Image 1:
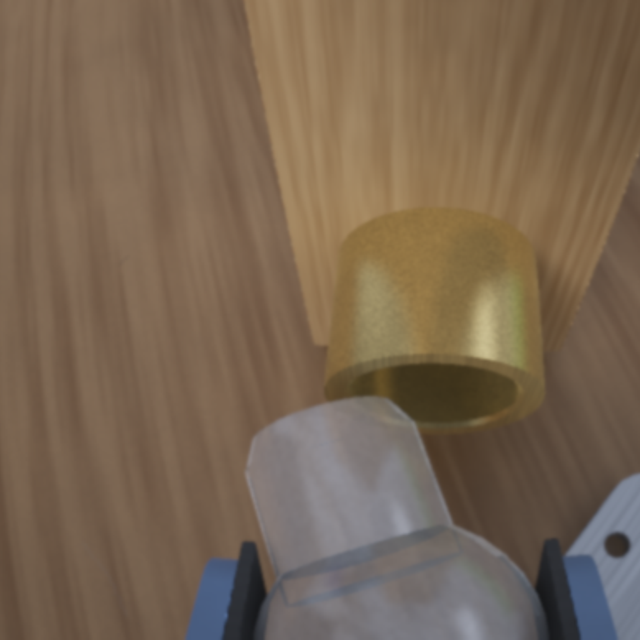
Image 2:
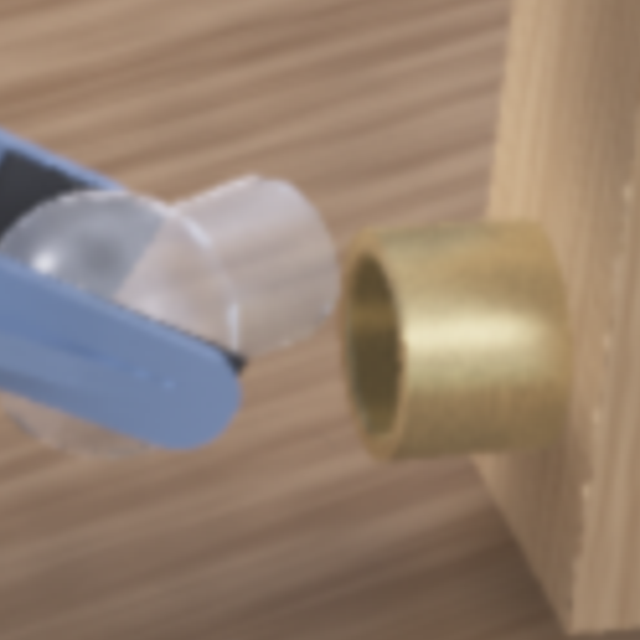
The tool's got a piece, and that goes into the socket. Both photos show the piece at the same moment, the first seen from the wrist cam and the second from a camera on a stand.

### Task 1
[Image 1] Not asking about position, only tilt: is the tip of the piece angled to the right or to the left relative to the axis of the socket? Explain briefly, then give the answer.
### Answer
Tip at [323, 426]
20 mm back along its center line: [384, 607]
If it were straight, that would be at [306, 615]
The difference has a component of 77.1 px to the right
At about 10.53 px/mm, that's 77.1 / 10.53 = 7.3 mm
Its back end leans asin(7.3 / 20) = 21° that way, so its tip points to the left
Answer: Left
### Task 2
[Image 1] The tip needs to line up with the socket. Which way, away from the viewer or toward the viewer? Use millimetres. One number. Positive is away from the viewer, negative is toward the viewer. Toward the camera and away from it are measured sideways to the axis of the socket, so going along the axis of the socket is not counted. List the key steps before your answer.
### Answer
Image 1: tip at [323, 426], socket at [434, 399]
Image 2: tip at [296, 250], socket at [372, 345]
Let g be the gap along the axis, d the offset away from image 1's camera, and s the offset to the right in image 1
s ≈ -11.8 mm
In image 1 it looks 3.2 mm out along the axis: 0.93 g + 0.36 d + 0.03 s = 3.2
In image 2 it looks -10.8 mm across the axis (down is positive): 0.81 d + 0.58 s = -10.8
Solving: g = 5.7 mm, d = -4.9 mm
Answer: 4.9
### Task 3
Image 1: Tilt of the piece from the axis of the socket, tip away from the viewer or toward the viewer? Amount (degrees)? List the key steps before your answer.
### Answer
If it were straight, the piece would be seen about 71° from end-on
It's seen about 74° from end-on
Its back end leans 74 - 71 = 3° away from the viewer, so its tip points toward the viewer
Answer: Toward, 3 degrees
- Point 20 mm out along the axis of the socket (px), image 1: [429, 572]
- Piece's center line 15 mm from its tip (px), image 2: [182, 294]
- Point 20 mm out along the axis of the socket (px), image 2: [190, 358]
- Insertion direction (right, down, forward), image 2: [0.97, -0.06, 0.24]
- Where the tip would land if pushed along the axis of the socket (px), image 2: [347, 246]
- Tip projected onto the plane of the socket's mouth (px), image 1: [327, 377]
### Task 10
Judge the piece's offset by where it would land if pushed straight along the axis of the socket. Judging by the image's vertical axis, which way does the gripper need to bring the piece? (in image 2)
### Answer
Down
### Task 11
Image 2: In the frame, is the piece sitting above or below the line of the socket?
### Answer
Above
